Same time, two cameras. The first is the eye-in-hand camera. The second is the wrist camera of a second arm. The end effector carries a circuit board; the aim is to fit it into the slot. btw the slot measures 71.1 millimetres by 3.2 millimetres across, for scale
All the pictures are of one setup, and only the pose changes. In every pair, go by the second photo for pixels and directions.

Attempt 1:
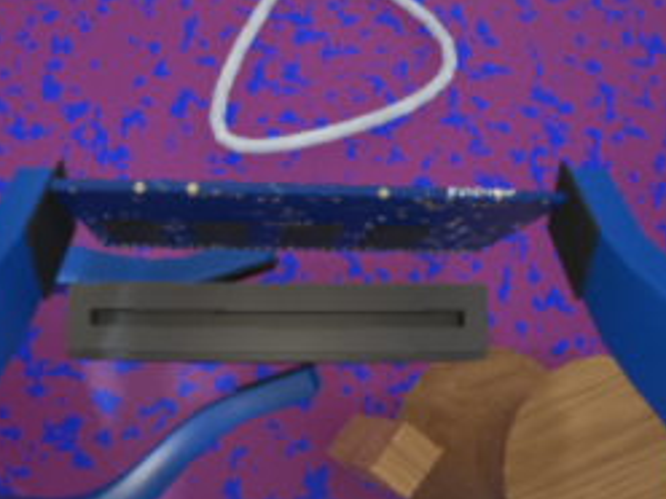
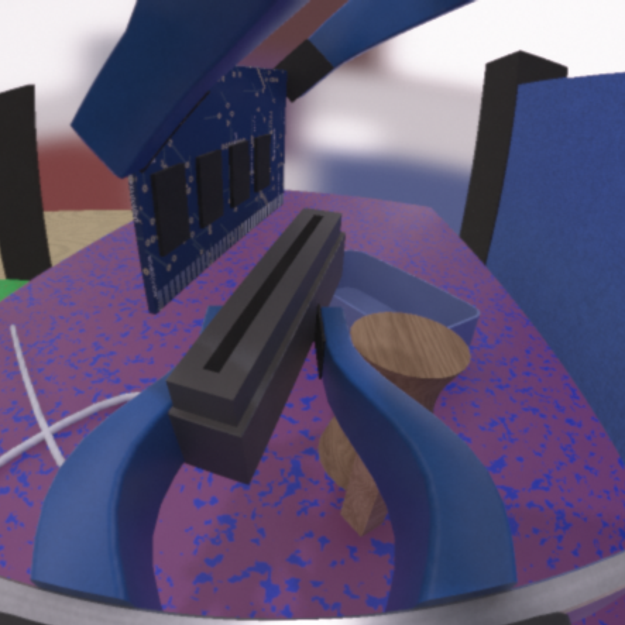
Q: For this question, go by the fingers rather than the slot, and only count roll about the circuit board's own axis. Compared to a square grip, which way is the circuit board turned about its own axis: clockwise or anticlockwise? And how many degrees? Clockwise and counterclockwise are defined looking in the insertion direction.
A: 0 deg
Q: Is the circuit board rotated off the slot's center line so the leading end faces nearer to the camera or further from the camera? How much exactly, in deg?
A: Nearer, 3 deg
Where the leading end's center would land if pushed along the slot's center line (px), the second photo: (235, 255)
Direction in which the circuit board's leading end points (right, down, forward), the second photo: [-0.03, 0.80, 0.60]

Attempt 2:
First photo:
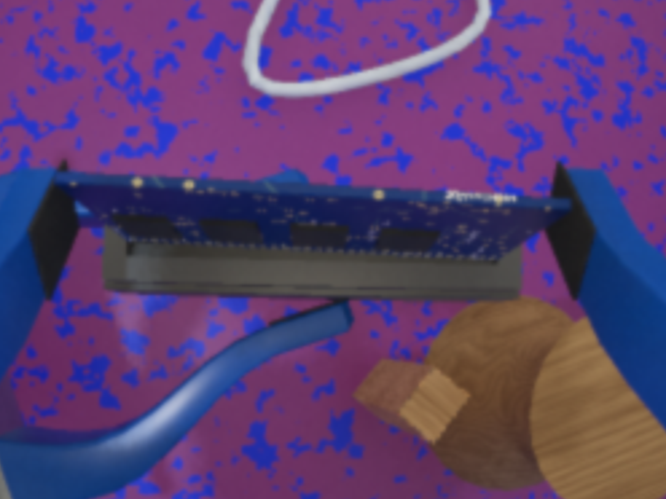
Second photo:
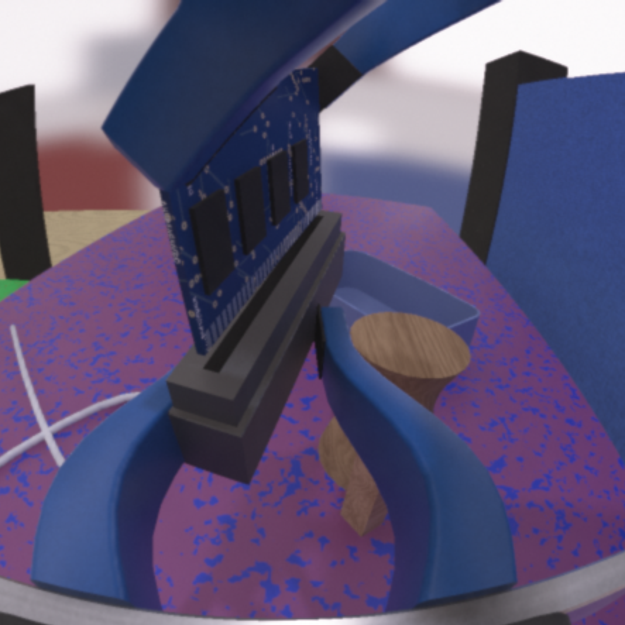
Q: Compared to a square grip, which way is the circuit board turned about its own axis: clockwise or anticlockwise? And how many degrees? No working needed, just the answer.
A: Clockwise, 3 deg
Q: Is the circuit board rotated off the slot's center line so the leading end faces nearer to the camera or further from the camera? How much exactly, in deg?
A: Nearer, 1 deg
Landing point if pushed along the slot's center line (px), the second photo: (277, 268)
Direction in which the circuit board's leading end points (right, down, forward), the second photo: [0.06, 0.77, 0.63]

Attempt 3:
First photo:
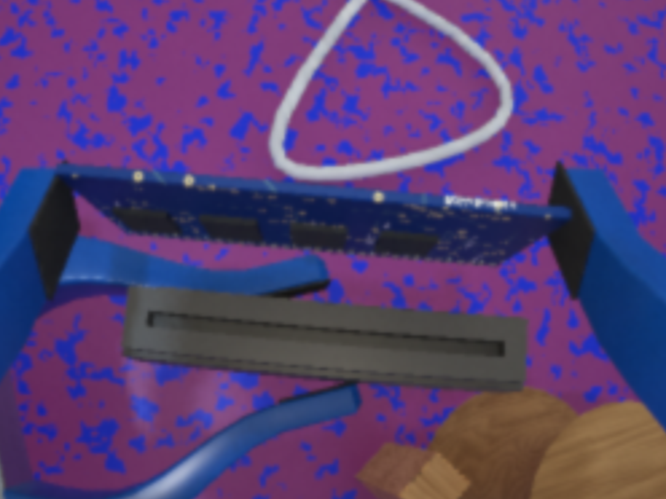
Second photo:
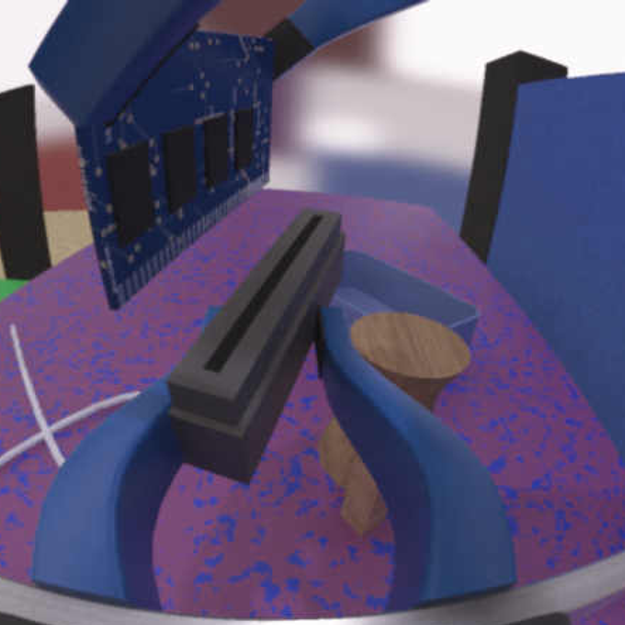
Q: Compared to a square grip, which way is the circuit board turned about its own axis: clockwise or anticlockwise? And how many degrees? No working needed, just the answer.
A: Clockwise, 5 deg
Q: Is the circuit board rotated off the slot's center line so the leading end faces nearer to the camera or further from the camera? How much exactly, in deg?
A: 0 deg
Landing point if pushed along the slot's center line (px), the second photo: (215, 267)
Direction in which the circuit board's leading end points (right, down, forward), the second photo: [-0.05, 0.76, 0.65]

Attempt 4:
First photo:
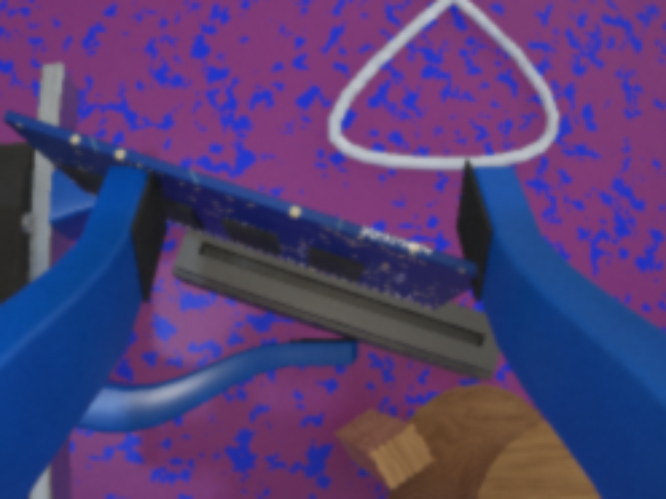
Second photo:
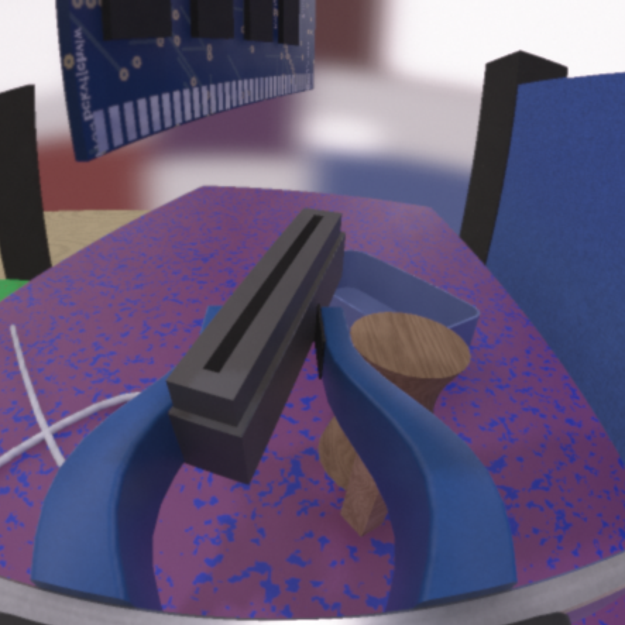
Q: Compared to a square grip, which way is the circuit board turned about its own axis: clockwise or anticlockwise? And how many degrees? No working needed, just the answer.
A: Clockwise, 19 deg
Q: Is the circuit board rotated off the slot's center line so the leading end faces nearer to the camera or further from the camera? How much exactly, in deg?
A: 0 deg
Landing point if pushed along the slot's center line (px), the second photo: (257, 313)
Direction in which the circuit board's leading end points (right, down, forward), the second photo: [-0.01, 0.76, 0.65]

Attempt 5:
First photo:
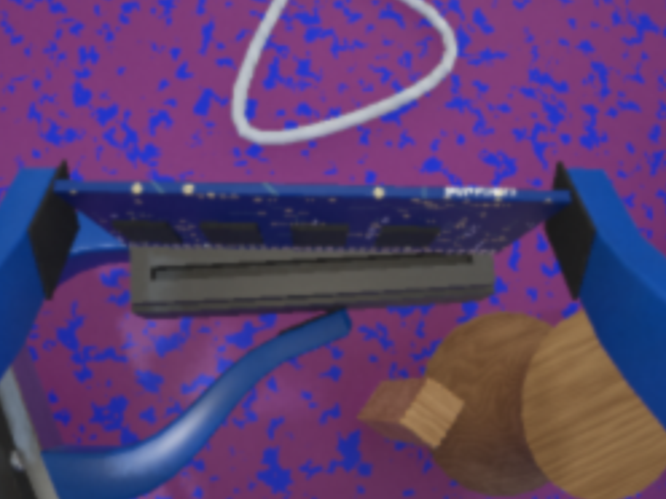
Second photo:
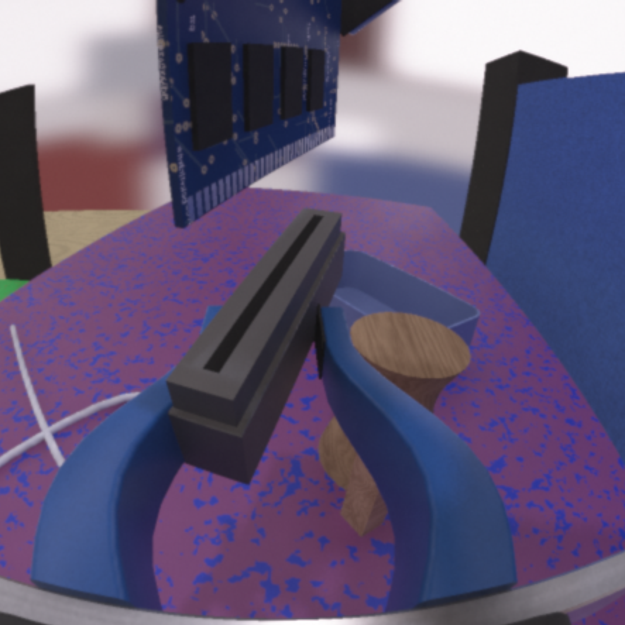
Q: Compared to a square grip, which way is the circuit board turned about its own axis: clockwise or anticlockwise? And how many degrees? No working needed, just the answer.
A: Clockwise, 1 deg
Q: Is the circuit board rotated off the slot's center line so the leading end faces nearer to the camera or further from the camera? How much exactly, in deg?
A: 0 deg
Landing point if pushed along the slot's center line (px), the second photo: (282, 269)
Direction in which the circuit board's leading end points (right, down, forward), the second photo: [-0.02, 0.76, 0.65]

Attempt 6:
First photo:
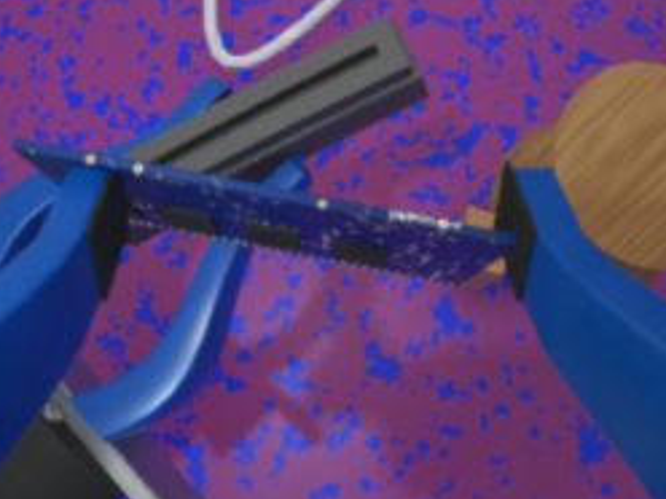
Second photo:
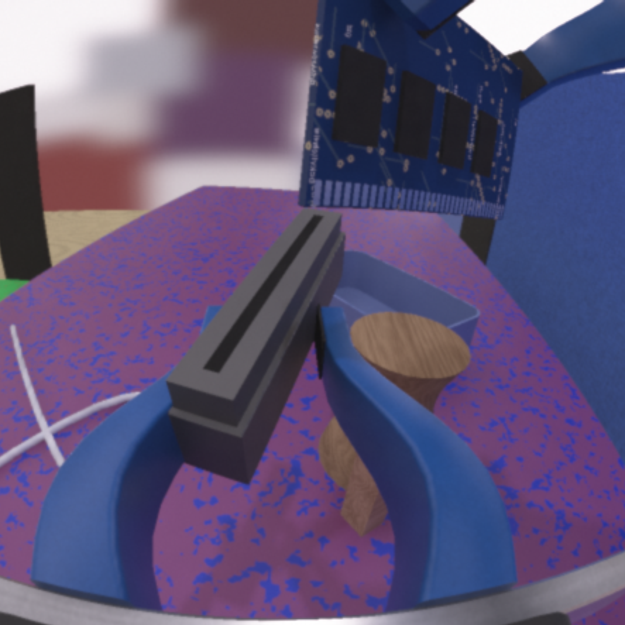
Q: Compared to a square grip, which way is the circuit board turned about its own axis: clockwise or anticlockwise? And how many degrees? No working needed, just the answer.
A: Clockwise, 11 deg
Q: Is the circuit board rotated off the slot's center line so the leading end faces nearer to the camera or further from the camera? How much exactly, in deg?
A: Nearer, 15 deg
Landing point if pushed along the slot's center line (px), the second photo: (418, 290)
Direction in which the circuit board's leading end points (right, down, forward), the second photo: [-0.09, 0.90, 0.44]
